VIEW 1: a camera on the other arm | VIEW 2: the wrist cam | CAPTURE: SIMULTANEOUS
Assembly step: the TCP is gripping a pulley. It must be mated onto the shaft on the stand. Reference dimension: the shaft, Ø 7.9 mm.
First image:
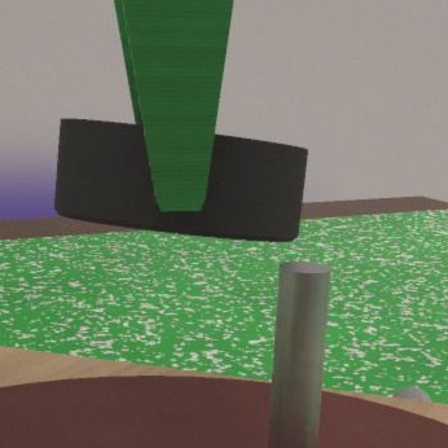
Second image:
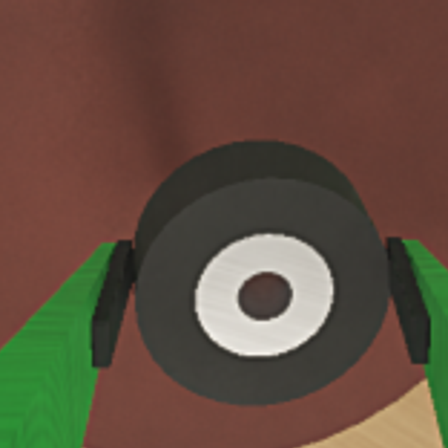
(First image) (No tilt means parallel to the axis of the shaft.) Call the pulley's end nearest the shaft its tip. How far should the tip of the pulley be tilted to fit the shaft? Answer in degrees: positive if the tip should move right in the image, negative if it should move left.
+3°

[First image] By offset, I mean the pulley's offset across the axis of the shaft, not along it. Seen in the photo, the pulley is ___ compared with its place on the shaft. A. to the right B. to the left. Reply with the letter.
B

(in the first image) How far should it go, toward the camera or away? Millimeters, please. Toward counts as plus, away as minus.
+10.3 mm

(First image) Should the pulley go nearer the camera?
Yes

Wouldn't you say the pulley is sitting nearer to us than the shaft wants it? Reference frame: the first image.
No

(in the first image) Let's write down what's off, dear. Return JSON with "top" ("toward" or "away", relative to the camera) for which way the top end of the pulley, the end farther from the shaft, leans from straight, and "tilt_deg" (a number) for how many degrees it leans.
{"top": "away", "tilt_deg": 8}
